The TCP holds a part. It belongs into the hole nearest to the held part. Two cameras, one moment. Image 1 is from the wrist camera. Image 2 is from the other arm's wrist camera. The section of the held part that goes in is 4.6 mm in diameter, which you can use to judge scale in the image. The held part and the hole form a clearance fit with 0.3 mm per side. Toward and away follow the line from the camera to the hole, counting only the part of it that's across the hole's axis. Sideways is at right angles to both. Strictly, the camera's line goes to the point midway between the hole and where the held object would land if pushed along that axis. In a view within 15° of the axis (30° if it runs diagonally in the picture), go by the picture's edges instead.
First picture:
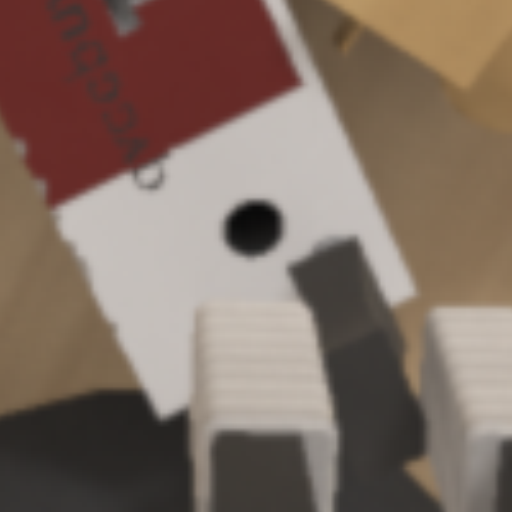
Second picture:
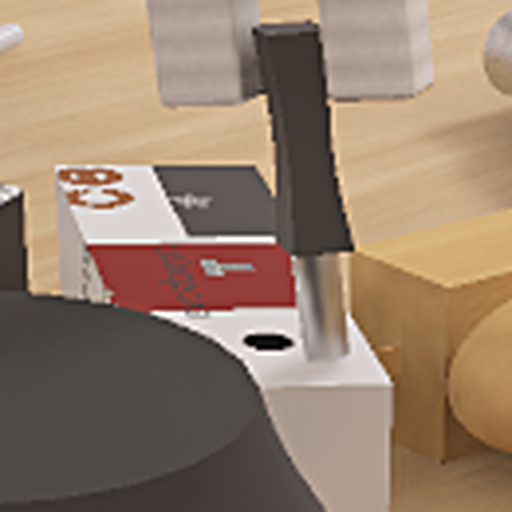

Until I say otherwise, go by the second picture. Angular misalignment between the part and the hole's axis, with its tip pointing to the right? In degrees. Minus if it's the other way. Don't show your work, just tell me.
7.2

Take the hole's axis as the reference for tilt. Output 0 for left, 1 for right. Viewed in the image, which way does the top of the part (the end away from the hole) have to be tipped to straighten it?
1

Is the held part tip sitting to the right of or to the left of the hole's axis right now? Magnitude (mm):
Right, 5.9 mm

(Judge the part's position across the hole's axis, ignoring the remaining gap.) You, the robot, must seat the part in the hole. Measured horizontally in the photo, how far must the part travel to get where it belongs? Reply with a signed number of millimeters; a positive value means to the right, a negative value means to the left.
-5.9 mm

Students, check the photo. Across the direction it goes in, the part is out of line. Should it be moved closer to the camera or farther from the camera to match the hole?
Farther

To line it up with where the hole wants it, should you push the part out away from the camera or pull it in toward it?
Push out

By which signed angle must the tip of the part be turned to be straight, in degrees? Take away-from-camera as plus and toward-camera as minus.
+7.9°
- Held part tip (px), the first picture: (335, 261)
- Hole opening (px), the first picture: (253, 228)
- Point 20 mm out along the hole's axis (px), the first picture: (308, 337)
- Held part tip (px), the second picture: (327, 355)
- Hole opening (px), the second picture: (268, 341)
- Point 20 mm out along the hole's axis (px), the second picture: (267, 145)
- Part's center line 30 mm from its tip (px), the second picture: (290, 42)
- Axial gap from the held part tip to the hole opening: 0.6 mm
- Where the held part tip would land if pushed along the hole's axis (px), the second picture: (327, 360)
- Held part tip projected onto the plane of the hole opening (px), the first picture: (333, 258)
